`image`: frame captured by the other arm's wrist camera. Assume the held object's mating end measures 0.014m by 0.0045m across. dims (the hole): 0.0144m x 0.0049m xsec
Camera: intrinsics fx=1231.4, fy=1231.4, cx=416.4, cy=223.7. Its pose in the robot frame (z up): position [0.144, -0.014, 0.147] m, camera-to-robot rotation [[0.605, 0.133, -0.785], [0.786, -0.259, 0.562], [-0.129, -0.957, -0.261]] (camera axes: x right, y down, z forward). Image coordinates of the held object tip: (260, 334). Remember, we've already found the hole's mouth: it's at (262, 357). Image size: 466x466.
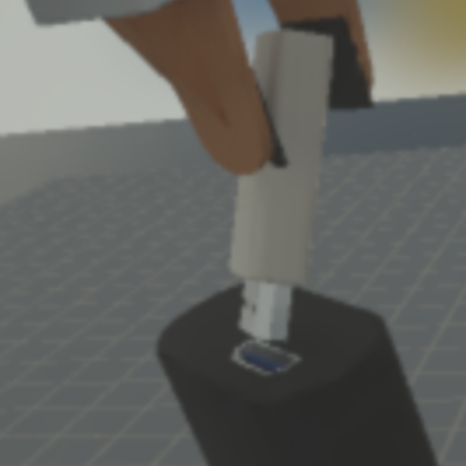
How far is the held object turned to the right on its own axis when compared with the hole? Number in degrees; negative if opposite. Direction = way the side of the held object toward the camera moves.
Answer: -17
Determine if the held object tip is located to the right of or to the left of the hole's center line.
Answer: Right
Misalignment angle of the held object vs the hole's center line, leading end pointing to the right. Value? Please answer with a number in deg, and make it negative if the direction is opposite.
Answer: -29
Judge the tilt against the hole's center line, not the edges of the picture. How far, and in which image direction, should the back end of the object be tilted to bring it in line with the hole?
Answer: 29° to the left
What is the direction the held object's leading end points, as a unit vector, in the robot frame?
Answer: [0.03, -0.33, -0.94]
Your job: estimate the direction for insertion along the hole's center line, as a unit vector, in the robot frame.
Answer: [0.00, 0.23, -0.97]
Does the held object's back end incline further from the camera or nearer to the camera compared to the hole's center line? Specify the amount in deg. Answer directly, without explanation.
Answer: 15° further
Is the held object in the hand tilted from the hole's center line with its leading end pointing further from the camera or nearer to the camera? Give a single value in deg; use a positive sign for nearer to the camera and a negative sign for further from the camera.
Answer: +15
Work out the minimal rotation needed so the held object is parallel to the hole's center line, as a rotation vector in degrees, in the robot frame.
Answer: [32, 2, 0]
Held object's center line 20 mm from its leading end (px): (274, 207)
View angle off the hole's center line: 64°
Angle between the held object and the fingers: 32°
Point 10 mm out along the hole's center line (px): (239, 304)
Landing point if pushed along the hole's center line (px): (270, 358)
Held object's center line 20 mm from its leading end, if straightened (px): (214, 223)
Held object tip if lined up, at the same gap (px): (252, 333)
